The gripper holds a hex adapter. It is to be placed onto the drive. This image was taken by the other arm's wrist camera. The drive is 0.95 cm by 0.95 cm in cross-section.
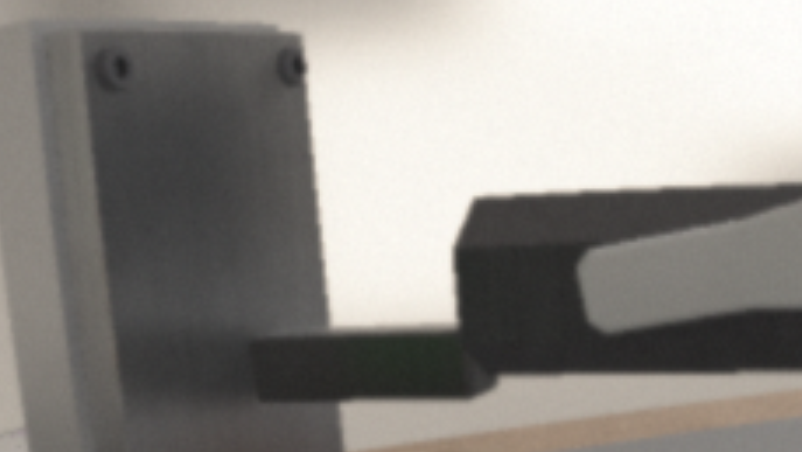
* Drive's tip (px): (485, 360)
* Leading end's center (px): (478, 287)
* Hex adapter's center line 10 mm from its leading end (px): (560, 284)
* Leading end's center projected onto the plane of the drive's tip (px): (412, 290)
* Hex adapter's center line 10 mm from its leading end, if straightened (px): (557, 284)
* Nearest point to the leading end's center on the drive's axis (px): (546, 359)
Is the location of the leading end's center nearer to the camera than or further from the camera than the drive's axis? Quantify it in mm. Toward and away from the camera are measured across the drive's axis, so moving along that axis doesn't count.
19.8 mm nearer
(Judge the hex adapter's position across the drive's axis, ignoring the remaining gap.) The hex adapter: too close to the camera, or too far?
Too close
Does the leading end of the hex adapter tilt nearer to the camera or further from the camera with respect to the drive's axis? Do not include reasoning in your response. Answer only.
Nearer
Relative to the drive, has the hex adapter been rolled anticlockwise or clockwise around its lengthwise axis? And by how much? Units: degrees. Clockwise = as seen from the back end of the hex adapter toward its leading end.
0 degrees
